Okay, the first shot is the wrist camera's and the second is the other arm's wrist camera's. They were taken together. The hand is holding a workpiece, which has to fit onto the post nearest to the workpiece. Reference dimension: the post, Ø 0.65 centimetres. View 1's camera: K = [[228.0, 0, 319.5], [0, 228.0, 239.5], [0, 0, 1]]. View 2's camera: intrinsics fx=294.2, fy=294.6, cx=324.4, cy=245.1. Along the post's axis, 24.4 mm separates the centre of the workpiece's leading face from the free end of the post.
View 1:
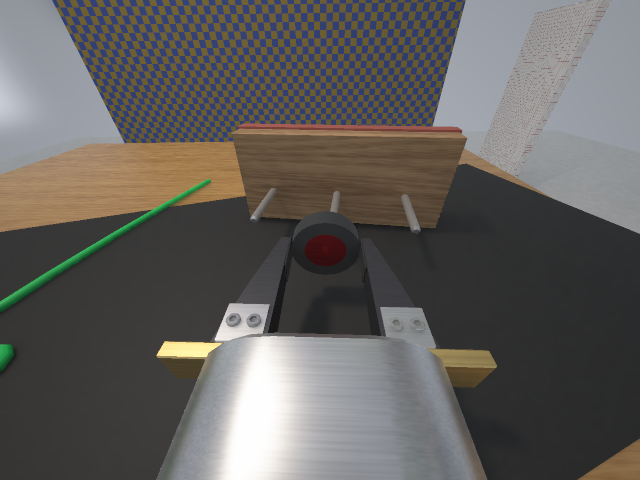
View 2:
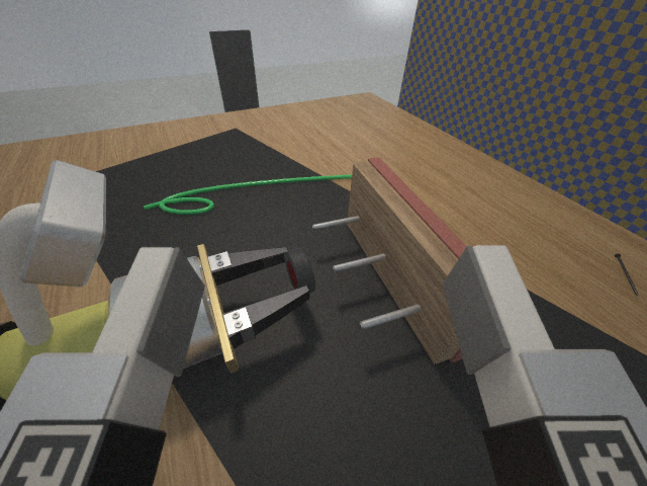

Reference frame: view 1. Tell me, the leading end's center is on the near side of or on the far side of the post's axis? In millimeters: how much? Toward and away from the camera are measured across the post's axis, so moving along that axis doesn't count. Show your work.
View 1: leading end at (325, 237), post at (331, 225)
View 2: leading end at (306, 269), post at (332, 269)
Let g be the gap along the axis, d the offset away from view 1's camera, and s the offset to the right in view 1
s ≈ -2.5 mm
In view 1 it looks 8.2 mm out along the axis: 0.56 g + 0.83 d + 0.01 s = 8.2
In view 2 it looks 22.4 mm out along the axis: 0.96 g + 0.23 d - 0.14 s = 22.4
Solving: g = 24.6 mm, d = -6.7 mm
Answer: near side, 6.7 mm
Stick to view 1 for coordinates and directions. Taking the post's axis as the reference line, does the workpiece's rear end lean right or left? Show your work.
Leading end at (325, 237)
10 mm back along its center line: (325, 247)
If it were straight, that would be at (323, 247)
The difference has a component of 1.7 px right
At about 1.64 px/mm, that's 1.7 / 1.64 = 1.0 mm
Its rear end leans asin(1.0 / 10) = 6° that way, so its leading end points left
Answer: right
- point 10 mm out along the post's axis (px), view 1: (330, 233)
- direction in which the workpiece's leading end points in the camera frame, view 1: [0.03, -0.62, 0.78]
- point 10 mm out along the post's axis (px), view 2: (322, 272)
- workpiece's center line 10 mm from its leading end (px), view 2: (295, 273)
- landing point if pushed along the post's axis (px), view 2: (332, 263)
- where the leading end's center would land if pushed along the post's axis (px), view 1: (329, 217)
